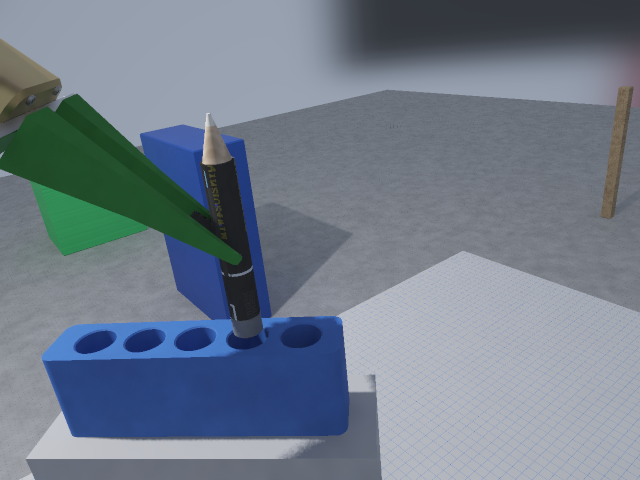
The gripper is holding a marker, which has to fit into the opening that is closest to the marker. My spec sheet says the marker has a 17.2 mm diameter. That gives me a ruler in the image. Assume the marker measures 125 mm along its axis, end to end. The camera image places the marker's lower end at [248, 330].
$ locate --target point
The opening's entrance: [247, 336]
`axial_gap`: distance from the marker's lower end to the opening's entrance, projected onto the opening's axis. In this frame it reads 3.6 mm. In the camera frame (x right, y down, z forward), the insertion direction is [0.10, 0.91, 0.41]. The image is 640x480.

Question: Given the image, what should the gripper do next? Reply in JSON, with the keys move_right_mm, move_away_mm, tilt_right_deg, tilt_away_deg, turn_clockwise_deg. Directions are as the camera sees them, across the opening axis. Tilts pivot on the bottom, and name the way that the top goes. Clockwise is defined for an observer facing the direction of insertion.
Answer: {"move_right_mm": -1.1, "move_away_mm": 0.0, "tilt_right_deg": 0, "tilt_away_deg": 0, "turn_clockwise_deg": 0}

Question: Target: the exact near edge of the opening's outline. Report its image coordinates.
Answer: [249, 347]

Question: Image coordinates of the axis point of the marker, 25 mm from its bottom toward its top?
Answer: [241, 293]

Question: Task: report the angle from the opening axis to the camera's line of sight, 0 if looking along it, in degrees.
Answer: 57

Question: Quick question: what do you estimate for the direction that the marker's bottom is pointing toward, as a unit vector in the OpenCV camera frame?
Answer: [0.10, 0.91, 0.40]

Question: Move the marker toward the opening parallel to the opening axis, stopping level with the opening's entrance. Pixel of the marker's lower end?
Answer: [249, 335]

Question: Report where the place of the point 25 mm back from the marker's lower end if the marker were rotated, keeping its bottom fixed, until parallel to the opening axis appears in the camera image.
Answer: [241, 293]

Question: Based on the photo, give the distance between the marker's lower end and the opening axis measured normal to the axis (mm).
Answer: 1.1
